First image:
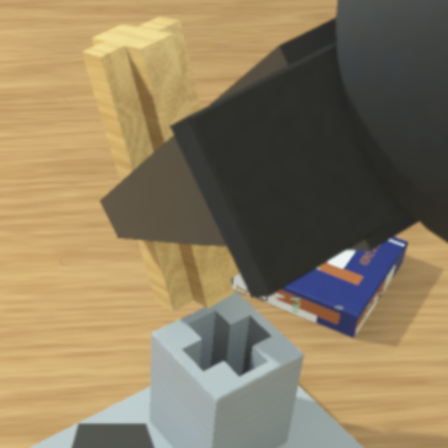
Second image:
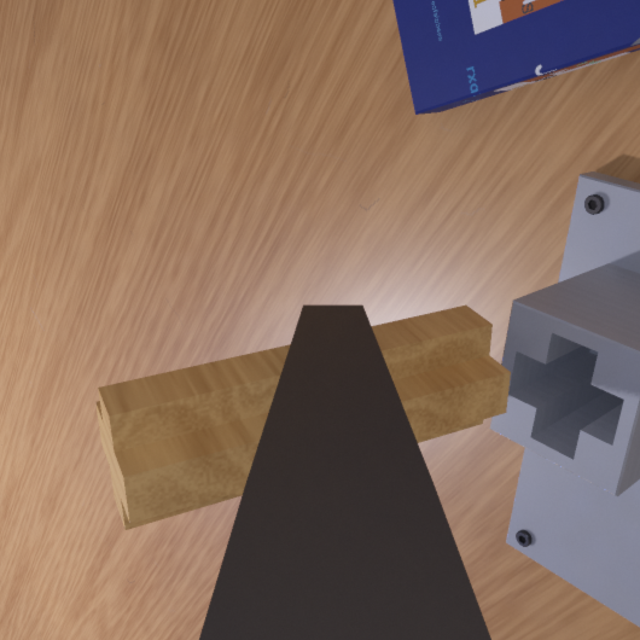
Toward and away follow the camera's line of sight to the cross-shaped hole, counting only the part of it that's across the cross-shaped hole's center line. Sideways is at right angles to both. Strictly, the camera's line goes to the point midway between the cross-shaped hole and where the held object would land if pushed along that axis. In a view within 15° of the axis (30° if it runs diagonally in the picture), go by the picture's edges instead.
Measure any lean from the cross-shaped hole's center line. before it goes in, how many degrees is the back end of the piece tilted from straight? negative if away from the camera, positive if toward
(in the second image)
-17.2°
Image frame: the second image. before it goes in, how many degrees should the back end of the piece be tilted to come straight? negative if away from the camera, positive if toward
+17.2°
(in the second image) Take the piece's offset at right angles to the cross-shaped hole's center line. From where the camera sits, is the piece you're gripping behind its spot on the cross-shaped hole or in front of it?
Behind
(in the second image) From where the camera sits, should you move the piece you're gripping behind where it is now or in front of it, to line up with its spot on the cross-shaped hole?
In front
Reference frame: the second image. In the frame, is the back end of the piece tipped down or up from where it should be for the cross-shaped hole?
up
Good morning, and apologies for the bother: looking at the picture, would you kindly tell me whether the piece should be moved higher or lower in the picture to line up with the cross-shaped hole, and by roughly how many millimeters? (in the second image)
Lower, by 12.9 mm
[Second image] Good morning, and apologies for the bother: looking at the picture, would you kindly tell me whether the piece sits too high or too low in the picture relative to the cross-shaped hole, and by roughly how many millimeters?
Too high, by 12.9 mm
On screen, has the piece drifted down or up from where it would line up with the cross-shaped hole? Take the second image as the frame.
Up
